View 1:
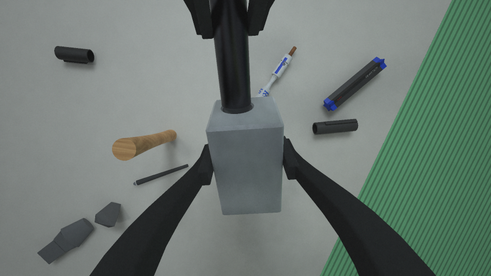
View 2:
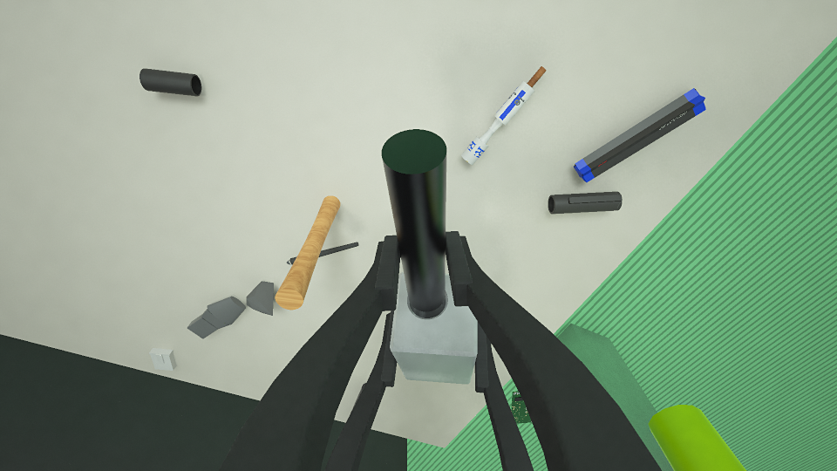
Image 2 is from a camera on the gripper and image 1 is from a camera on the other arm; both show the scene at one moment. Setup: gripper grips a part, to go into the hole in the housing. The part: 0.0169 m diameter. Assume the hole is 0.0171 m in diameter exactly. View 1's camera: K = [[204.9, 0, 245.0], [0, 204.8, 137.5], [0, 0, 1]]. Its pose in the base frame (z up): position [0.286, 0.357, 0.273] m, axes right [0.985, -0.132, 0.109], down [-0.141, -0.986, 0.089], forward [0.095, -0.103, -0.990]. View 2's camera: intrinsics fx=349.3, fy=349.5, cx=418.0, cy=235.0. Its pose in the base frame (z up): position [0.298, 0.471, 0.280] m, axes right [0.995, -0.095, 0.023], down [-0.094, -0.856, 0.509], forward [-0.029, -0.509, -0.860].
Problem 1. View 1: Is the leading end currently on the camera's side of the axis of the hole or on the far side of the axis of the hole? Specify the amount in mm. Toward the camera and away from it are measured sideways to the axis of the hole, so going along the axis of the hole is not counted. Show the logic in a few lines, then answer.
View 1: leading end at (236, 103), hole at (237, 106)
View 2: leading end at (426, 294), hole at (427, 299)
Let g be the gap along the axis, d the offset away from view 1's camera, and s the offset to the right in view 1
s ≈ -0.4 mm
In view 1 it looks 2.0 mm out along the axis: 0.92 g + 0.39 d = 2.0
In view 2 it looks 2.4 mm out along the axis: 0.39 g + 0.91 d - 0.12 s = 2.4
Solving: g = 1.3 mm, d = 2.0 mm
Final answer: far side, 2.0 mm
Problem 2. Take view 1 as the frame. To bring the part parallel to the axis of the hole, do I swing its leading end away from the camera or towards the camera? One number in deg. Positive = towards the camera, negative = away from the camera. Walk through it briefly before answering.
If it were straight, the part would be seen about 68° from end-on
It's seen about 70° from end-on
Its back end leans 70 - 68 = 2° away from the camera, so its leading end points towards the camera
Final answer: -2
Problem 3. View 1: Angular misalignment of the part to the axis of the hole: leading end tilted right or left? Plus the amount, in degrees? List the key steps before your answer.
Leading end at (236, 103)
30 mm back along its center line: (231, 46)
If it were straight, that would be at (230, 46)
The difference has a component of 1.2 px right
At about 2.02 px/mm, that's 1.2 / 2.02 = 0.6 mm
Its back end leans asin(0.6 / 30) = 1° that way, so its leading end points left
Final answer: left, 1°
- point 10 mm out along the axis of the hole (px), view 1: (235, 89)
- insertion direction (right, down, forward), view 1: [0.07, 0.85, 0.53]
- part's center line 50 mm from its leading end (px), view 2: (421, 231)
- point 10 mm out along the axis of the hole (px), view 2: (426, 290)
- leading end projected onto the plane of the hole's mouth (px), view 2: (426, 295)
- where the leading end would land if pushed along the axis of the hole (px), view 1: (236, 105)
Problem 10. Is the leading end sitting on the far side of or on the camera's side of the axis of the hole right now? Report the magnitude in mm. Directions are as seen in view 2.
far side, 2.1 mm
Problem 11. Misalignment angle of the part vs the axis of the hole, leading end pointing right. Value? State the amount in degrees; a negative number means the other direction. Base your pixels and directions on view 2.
-1
